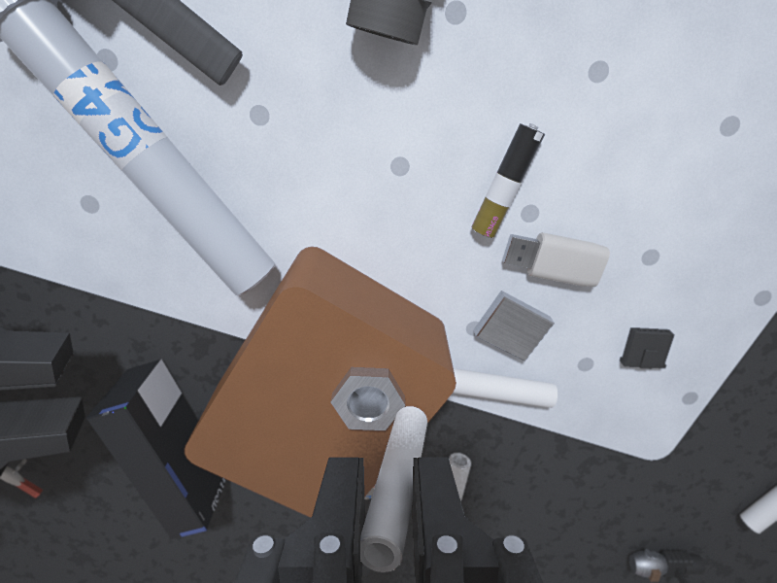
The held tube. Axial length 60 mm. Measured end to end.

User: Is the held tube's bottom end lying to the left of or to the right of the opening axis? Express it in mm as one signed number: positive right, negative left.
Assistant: 16

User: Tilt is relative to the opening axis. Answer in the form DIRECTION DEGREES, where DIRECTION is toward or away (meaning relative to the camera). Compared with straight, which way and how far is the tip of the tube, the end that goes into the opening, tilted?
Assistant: away 5

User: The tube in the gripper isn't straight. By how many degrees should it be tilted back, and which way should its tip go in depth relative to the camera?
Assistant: 5°, tip toward the camera
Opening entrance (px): [368, 403]
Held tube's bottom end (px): [411, 420]
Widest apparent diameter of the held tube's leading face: 32 px
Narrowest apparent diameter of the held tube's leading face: 27 px
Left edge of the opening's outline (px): [348, 404]
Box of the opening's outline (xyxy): [348, 387, 387, 419]
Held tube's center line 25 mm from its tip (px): [400, 465]
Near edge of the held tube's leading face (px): [411, 406]
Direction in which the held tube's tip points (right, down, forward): [0.17, -0.32, 0.93]
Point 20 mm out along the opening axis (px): [366, 439]

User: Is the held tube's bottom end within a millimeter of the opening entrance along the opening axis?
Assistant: No
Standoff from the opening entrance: 11 mm
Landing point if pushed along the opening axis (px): [410, 402]
